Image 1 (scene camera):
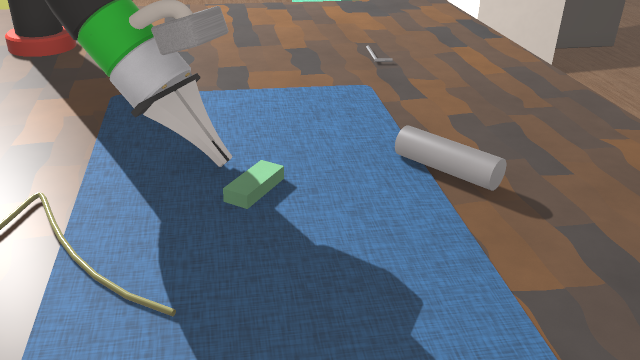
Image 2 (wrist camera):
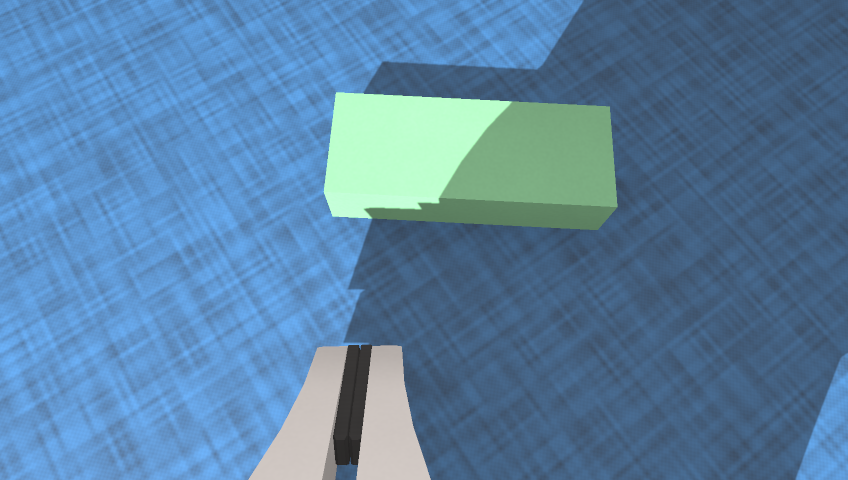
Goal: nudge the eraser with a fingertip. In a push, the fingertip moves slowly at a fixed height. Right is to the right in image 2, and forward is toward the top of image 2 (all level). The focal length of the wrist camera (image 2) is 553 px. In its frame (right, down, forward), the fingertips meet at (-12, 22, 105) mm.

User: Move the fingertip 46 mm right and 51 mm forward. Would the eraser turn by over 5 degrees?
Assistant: Yes.
